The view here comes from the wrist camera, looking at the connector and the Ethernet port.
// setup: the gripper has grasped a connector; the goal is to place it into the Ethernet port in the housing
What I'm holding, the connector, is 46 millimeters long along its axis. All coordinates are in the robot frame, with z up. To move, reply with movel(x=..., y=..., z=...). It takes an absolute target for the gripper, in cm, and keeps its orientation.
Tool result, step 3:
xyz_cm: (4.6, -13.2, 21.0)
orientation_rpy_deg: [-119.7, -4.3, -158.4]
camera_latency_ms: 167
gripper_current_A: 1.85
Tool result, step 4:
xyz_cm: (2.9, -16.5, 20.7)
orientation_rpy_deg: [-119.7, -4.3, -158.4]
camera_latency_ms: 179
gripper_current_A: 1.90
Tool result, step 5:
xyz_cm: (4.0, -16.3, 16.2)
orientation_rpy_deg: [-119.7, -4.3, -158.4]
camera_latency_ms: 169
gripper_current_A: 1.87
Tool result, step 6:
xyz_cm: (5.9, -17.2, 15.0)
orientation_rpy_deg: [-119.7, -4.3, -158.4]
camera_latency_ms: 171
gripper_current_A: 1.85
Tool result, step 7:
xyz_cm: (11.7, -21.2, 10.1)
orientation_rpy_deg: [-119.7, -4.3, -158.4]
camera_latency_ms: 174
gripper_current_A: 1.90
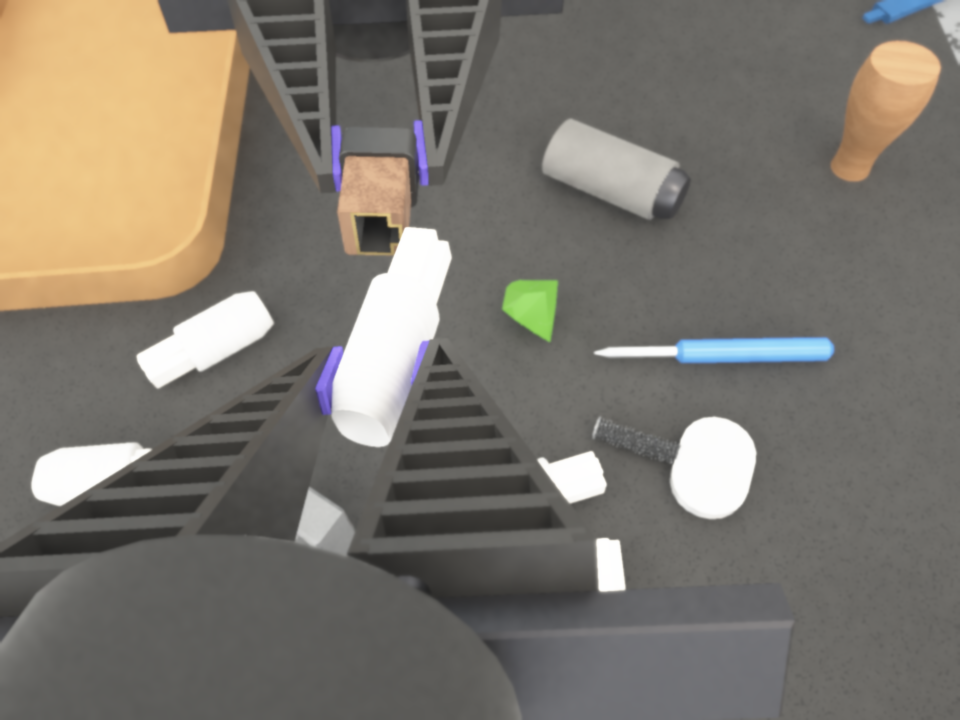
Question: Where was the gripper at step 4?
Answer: (2.9, -16.5, 20.7)
